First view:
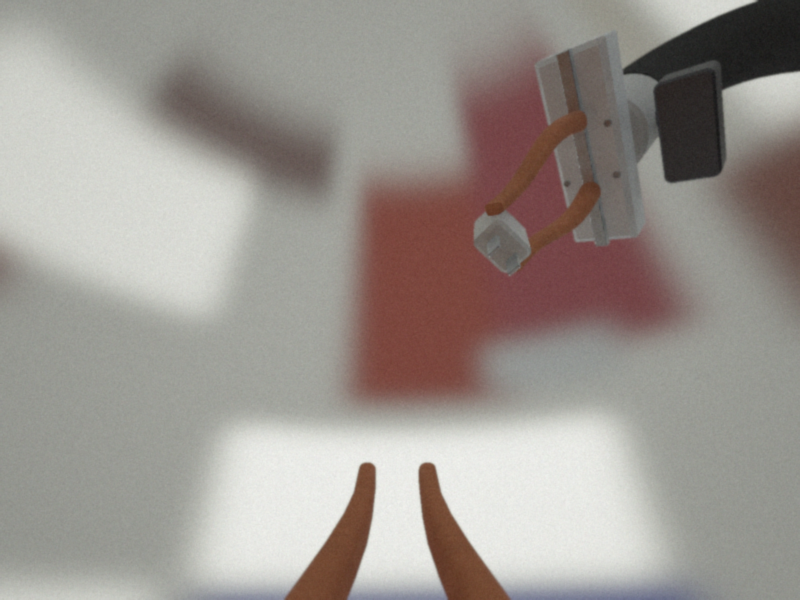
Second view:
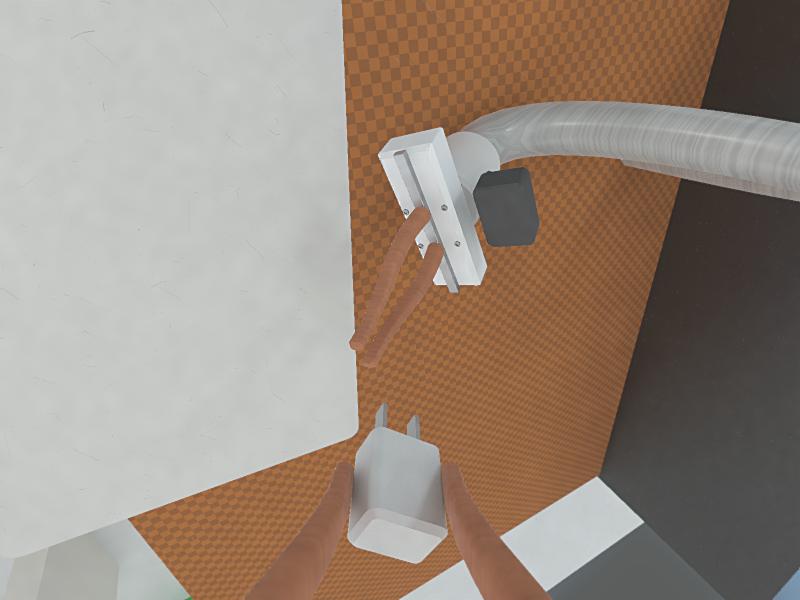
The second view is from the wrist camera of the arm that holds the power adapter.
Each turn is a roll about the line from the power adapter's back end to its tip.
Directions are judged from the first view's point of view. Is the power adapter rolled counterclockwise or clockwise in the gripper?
counterclockwise
